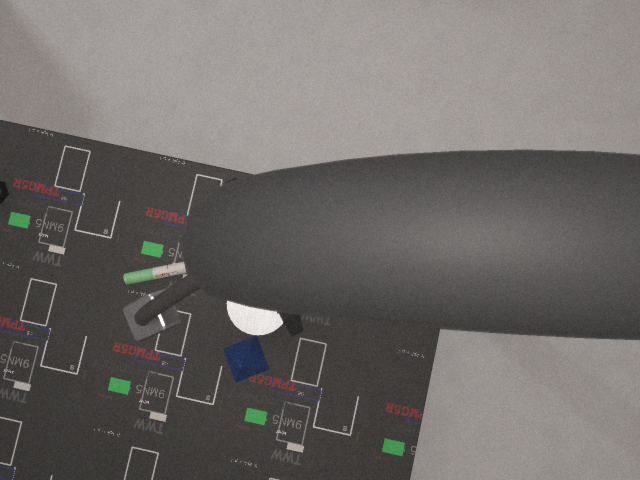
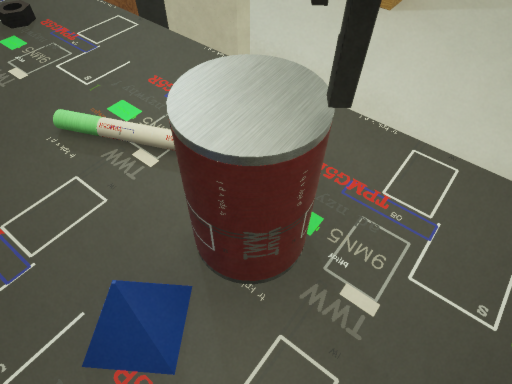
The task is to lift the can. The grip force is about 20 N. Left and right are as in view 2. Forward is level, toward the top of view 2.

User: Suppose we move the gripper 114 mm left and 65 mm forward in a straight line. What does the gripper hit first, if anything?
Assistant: Nothing
